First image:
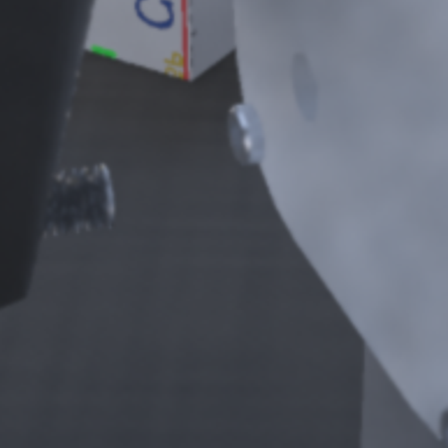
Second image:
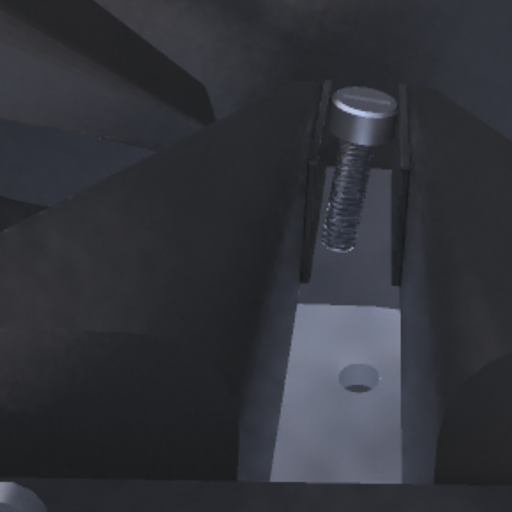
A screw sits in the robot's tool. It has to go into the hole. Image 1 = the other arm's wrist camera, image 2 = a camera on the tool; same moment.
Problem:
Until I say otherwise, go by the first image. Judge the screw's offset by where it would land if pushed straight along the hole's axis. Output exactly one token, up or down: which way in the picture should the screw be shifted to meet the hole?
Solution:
up
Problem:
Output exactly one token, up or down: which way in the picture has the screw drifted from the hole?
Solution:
down
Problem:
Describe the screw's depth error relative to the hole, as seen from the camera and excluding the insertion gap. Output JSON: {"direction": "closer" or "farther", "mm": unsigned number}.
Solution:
{"direction": "closer", "mm": 2}
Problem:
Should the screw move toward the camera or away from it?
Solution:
away
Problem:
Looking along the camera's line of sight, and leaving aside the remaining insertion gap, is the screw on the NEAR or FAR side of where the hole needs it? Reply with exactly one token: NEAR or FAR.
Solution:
NEAR
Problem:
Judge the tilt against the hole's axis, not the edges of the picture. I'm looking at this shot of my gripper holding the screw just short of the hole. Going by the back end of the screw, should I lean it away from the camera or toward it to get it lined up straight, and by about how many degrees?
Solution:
Toward the camera, 6°
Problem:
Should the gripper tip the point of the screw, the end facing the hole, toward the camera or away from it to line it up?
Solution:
Away from it
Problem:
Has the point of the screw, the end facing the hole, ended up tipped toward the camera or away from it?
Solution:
Toward the camera
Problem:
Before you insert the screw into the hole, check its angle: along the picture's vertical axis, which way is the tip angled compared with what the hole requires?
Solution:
Down
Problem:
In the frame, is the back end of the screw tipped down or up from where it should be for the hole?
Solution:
up
